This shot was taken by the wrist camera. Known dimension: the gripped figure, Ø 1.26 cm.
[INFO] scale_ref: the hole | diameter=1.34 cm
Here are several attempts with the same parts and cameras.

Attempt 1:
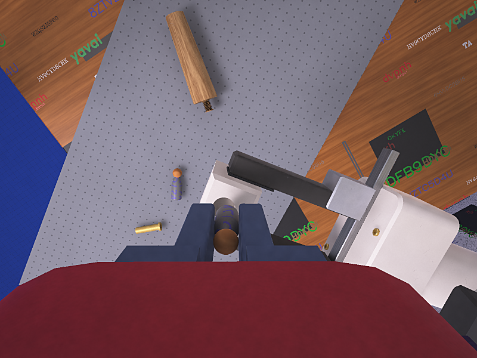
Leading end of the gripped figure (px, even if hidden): [227, 215]
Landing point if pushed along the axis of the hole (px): [227, 210]

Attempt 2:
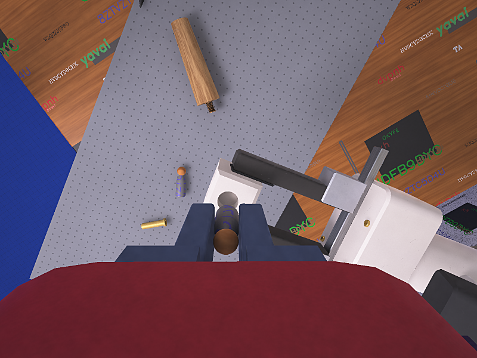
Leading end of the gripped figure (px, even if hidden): [227, 215]
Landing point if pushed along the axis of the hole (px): [227, 201]

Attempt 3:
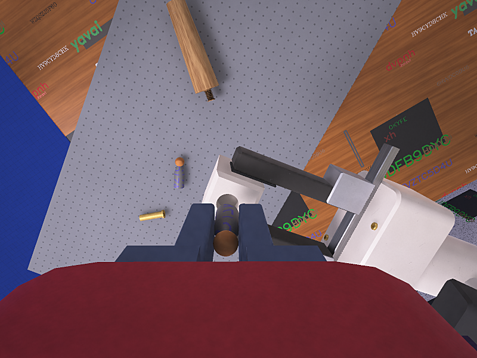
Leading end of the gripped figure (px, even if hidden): [227, 214]
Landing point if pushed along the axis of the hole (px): [227, 204]

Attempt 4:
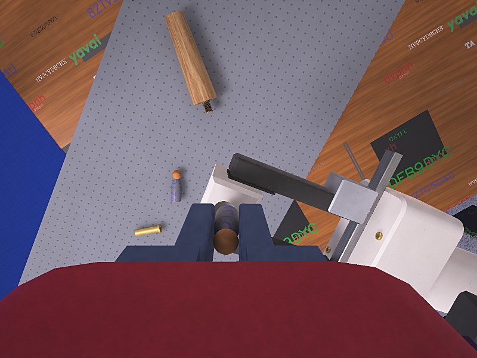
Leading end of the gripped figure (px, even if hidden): [227, 215]
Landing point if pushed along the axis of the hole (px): [227, 212]

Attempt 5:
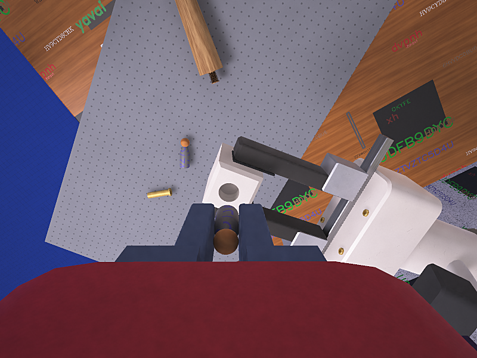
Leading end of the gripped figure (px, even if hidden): [227, 215]
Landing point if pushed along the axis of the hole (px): [228, 192]

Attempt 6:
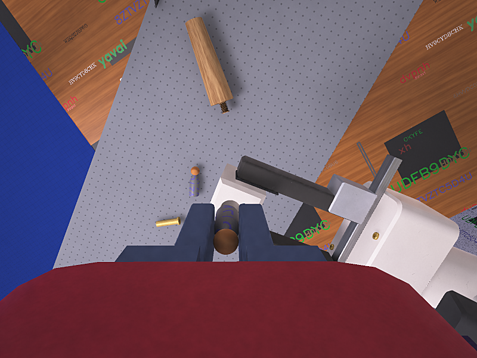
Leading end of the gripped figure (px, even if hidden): [227, 215]
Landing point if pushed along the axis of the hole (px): [230, 202]
